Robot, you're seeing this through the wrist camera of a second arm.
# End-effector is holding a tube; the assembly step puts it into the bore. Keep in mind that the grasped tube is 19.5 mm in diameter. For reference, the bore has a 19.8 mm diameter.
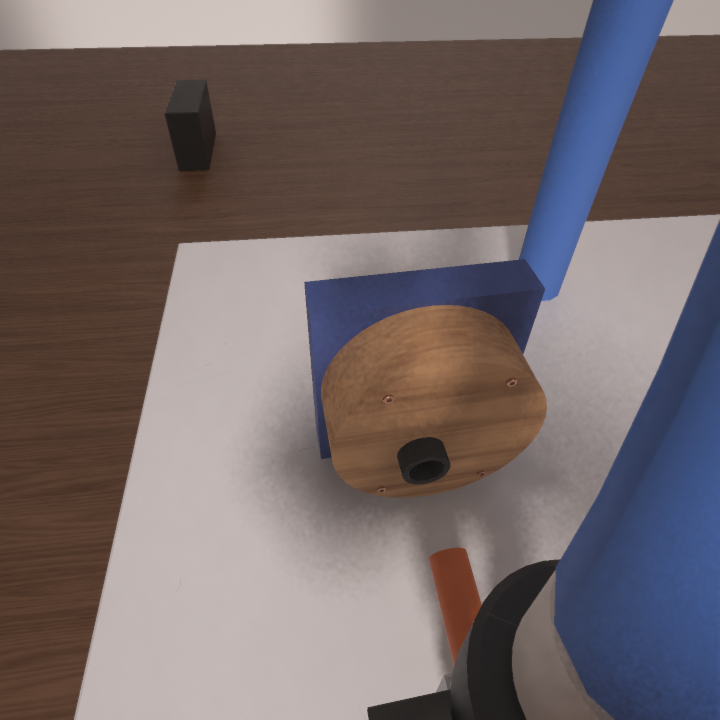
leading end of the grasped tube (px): (447, 554)
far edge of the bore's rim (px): (429, 480)
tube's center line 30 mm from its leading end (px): (464, 619)
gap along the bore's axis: 43 mm
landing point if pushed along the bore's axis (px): (424, 480)
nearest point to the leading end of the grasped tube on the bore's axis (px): (450, 546)
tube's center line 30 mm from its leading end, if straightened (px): (466, 617)

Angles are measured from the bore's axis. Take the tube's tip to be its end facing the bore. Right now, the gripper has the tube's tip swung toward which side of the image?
Right

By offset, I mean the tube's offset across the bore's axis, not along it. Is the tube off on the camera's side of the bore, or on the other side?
the other side

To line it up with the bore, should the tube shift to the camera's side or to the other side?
the camera's side

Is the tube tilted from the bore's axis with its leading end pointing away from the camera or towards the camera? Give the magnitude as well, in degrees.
towards, 5°
